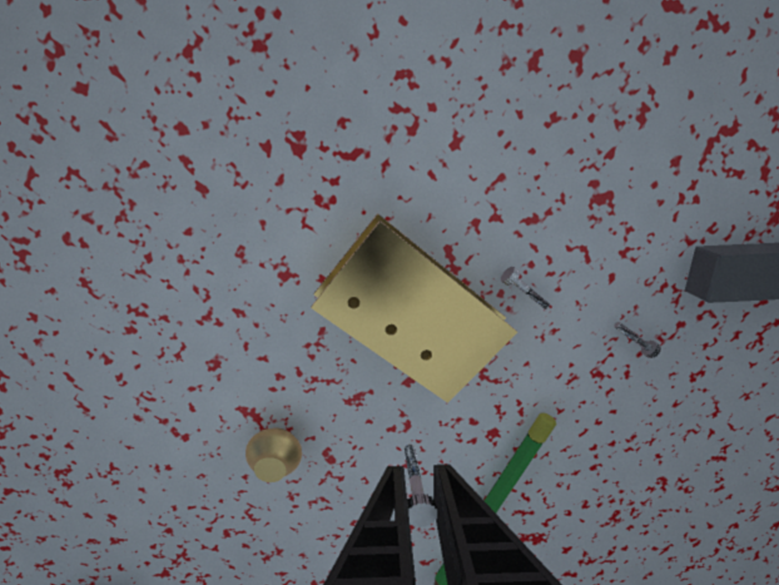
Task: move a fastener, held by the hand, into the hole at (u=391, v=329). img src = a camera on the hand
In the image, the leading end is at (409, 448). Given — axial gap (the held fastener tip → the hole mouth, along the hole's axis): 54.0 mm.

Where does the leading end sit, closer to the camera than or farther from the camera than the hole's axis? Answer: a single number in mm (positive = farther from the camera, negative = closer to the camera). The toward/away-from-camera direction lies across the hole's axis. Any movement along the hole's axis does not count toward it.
10
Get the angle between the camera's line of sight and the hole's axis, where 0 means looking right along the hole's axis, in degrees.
25°
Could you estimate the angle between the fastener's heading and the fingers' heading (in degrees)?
7°
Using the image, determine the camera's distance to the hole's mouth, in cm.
16.6 cm
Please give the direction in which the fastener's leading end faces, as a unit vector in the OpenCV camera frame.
[-0.06, -0.39, 0.92]
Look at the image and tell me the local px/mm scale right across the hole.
2.7
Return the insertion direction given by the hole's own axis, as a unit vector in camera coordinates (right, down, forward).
[-0.06, -0.39, 0.92]
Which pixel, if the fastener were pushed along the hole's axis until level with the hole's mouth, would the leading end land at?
(392, 353)
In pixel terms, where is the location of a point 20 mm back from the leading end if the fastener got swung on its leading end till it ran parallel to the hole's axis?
(420, 506)
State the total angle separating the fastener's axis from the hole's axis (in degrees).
0°
